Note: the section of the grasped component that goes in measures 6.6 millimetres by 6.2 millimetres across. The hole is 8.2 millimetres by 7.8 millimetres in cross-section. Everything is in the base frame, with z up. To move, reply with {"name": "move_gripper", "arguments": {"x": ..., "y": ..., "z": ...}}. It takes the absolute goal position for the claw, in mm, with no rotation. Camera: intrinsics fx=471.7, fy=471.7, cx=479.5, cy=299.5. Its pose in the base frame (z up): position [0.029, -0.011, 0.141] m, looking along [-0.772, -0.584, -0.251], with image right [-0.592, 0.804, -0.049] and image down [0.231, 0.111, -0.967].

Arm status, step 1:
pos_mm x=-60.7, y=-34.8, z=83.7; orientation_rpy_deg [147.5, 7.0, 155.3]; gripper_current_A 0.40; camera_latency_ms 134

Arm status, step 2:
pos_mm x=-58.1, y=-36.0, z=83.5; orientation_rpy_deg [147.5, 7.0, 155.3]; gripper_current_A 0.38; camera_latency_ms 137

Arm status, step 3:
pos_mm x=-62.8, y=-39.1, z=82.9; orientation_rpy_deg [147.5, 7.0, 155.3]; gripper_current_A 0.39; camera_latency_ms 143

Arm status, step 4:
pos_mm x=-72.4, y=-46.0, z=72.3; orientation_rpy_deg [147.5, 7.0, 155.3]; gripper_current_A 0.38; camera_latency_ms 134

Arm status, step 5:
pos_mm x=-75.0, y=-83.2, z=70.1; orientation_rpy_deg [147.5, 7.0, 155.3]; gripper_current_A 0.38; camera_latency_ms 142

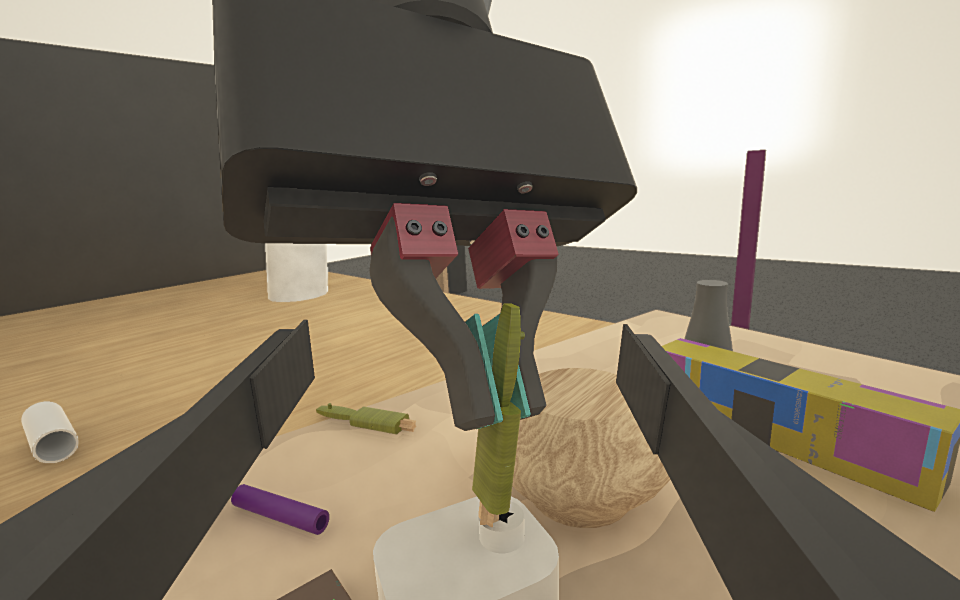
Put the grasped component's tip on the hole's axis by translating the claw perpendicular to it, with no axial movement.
{"name": "move_gripper", "arguments": {"x": -80.1, "y": -81.6, "z": 70.1}}
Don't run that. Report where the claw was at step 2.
x=-58.1, y=-36.0, z=83.5
